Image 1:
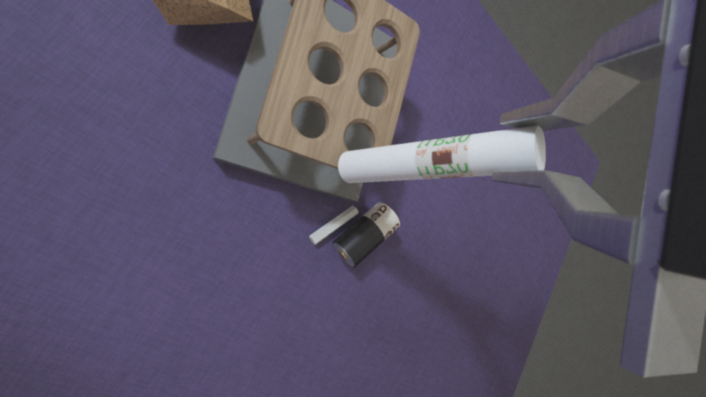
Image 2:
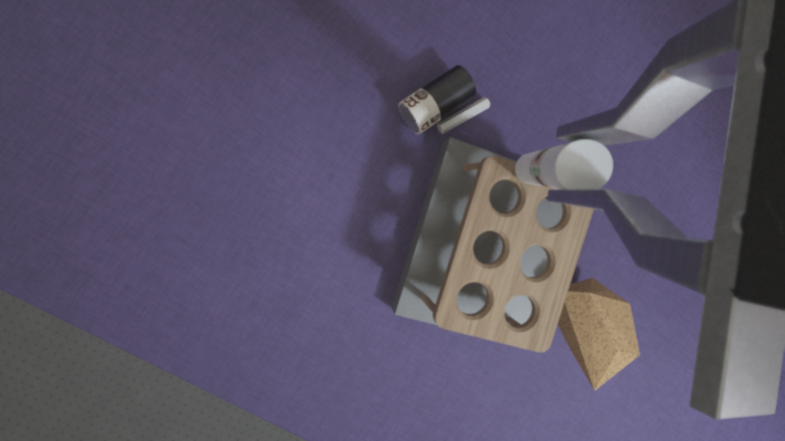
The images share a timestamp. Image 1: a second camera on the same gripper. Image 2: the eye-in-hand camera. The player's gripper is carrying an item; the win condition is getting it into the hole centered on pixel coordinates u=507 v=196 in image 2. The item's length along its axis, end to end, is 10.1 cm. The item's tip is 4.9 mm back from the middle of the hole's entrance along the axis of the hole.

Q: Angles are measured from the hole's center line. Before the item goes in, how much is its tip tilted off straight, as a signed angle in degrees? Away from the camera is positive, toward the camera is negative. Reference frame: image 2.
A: +21°
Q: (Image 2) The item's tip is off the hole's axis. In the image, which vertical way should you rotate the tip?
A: Down
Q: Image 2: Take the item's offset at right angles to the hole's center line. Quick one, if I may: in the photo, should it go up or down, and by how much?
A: Down, 17 mm
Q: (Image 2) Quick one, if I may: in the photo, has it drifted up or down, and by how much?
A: Up, 17 mm
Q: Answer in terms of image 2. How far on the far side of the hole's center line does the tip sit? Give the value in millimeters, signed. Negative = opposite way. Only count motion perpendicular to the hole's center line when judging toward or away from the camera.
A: 13
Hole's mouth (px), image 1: (362,139)
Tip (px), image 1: (348,167)
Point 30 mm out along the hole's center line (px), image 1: (389,133)
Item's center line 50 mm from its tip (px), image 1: (424,160)
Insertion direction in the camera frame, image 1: [-0.48, -0.03, 0.88]
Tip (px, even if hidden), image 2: (530,168)
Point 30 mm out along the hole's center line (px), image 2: (533,198)
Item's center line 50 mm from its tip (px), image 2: (549,167)
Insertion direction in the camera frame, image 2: [-0.19, -0.07, 0.98]
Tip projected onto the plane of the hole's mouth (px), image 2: (526,168)
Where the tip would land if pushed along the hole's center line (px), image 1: (344,167)
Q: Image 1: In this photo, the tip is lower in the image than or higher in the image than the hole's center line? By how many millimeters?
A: Lower, 15 mm
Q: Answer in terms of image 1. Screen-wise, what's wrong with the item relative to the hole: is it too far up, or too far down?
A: It's too far down on the screen.
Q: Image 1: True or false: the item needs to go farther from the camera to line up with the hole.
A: True
